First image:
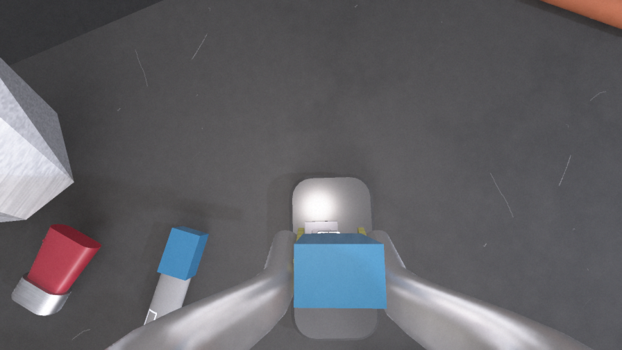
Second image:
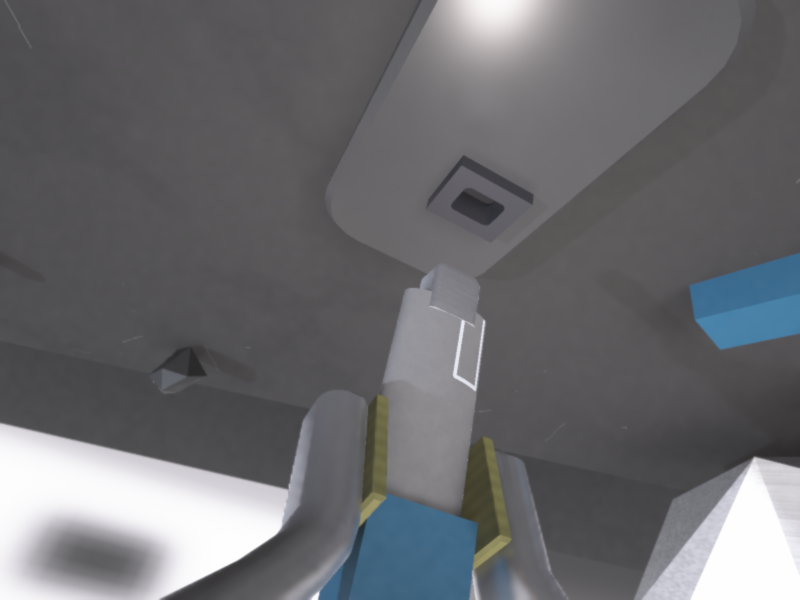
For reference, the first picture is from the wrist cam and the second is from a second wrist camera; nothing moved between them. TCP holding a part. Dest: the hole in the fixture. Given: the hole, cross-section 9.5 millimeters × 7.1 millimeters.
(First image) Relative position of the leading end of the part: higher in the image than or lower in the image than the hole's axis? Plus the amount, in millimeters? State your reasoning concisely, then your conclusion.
Tip at [327, 238], hole at [321, 235]
Gap along the axis ≈ 19.0 mm
Pushed straight in, it lands at [326, 233]
Its miss has a component of 2.0 px up in the image
Scale that way ≈ 2.05 px/mm
Offset = 2.0 / 2.05 = 1.0 mm
Final answer: 1.0 mm higher

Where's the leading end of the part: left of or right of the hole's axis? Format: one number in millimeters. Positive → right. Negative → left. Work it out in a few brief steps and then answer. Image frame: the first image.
Tip at [327, 238], hole at [321, 235]
Gap along the axis ≈ 19.0 mm
Pushed straight in, it lands at [326, 233]
Its miss has a component of 4.8 px right
Scale that way ≈ 2.0 px/mm
Offset = 4.8 / 2.0 = 2.4 mm
Final answer: 2.4

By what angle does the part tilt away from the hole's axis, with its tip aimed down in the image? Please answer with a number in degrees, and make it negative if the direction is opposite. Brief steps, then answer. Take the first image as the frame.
Tip at [327, 238]
50 mm back along its center line: [334, 261]
If it were straight, that would be at [336, 266]
The difference has a component of 5.6 px up in the image
At about 4.69 px/mm, that's 5.6 / 4.69 = 1.2 mm
Its back end leans asin(1.2 / 50) = 1° that way, so its tip points down in the image
Final answer: 1

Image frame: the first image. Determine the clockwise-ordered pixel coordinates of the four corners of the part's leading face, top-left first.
[318, 231], [337, 231], [337, 245], [318, 245]

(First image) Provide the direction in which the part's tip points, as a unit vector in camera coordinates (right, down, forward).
[0.04, 0.15, 0.99]

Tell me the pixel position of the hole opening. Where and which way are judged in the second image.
[477, 207]

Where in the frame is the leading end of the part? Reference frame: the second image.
[451, 278]

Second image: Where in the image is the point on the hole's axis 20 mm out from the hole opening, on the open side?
[465, 285]

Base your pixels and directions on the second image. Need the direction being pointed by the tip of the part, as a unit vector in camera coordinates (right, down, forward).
[0.20, -0.82, 0.53]

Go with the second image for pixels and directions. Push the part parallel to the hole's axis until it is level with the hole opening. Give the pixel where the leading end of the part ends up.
[464, 204]

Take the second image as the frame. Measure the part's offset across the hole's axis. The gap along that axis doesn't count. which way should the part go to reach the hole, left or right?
right

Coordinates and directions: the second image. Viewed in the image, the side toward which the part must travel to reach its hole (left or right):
Right

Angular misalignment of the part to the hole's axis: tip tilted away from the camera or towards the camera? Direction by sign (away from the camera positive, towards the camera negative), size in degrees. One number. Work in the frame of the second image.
-1
